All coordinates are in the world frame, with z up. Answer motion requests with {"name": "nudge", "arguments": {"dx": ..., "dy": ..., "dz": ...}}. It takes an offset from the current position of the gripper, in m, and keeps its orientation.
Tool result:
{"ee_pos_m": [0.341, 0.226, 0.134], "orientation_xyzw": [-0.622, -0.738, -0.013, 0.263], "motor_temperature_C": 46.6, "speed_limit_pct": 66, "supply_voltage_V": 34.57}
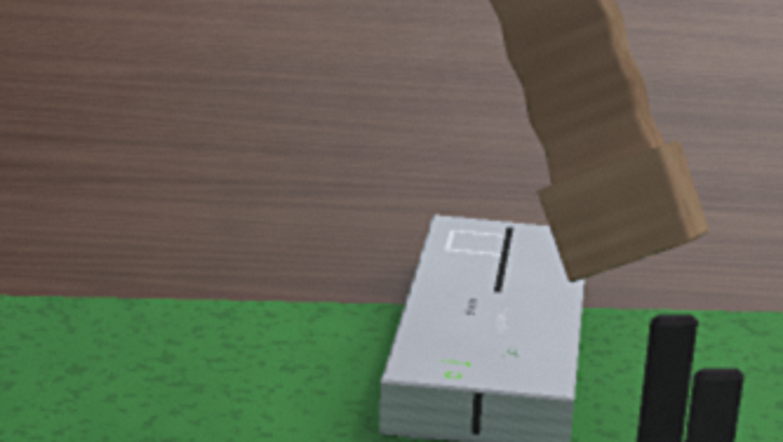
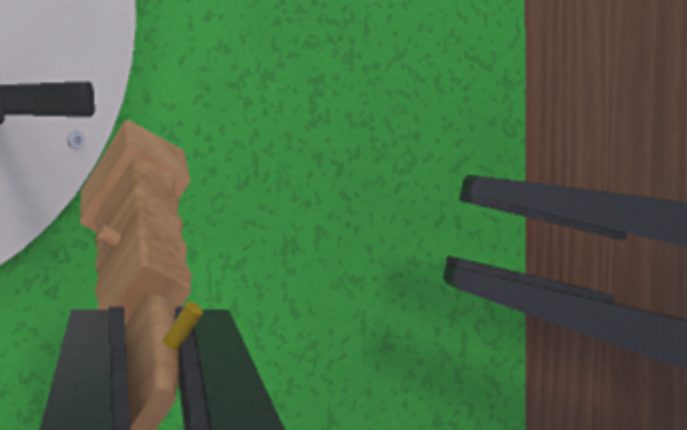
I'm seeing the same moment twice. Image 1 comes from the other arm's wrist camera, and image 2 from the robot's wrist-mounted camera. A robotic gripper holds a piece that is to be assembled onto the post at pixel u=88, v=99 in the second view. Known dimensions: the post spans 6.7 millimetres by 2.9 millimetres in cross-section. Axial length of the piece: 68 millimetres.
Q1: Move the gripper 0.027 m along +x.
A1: {"name": "nudge", "arguments": {"dx": 0.027, "dy": 0.000, "dz": 0.000}}
